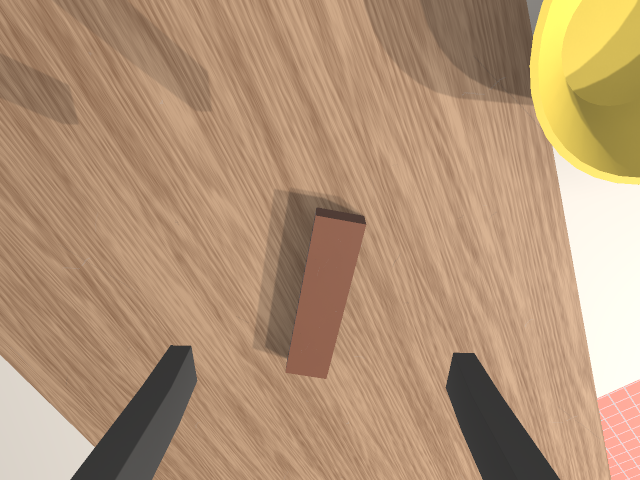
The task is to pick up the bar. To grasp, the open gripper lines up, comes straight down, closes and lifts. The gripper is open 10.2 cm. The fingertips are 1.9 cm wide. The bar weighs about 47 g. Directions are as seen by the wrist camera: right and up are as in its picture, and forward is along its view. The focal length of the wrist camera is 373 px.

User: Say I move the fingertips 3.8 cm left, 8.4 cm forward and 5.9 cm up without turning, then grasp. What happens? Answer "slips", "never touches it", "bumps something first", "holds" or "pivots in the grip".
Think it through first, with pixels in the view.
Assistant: Open fingertips: [178, 225] and [341, 228]
Their height above the table: 0.3 cm
Way in: a finger hits the bar at [341, 249].
Answer: bumps something first

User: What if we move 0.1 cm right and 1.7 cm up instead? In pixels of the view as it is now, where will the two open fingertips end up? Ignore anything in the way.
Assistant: [196, 320] and [451, 327]

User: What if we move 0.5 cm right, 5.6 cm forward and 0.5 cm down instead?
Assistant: [237, 339] and [423, 344]

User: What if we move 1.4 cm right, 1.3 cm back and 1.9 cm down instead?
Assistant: [219, 427] and [499, 435]

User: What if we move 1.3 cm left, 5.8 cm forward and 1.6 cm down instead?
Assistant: [205, 357] and [388, 362]
